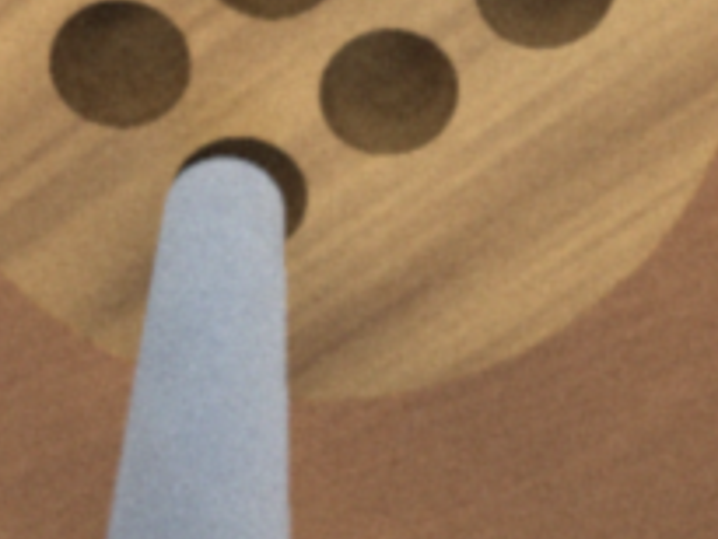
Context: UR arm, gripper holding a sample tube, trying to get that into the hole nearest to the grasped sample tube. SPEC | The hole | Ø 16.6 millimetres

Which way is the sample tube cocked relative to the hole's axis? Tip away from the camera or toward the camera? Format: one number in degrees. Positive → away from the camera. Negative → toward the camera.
2.8

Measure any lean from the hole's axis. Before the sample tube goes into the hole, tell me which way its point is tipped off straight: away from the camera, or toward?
Away
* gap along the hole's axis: 8 mm
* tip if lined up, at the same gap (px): (238, 236)
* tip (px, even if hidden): (224, 208)

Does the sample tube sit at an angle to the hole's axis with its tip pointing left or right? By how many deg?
right, 1.3°
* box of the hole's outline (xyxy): [170, 135, 308, 257]

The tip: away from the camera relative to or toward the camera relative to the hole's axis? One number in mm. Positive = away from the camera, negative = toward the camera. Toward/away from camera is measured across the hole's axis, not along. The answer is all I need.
-4

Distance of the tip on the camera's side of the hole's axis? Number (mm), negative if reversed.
4
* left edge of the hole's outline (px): (170, 196)
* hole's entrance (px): (239, 197)
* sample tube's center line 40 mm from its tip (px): (204, 460)
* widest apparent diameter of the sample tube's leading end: 106 px
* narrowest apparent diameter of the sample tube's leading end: 96 px
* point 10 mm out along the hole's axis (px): (238, 246)
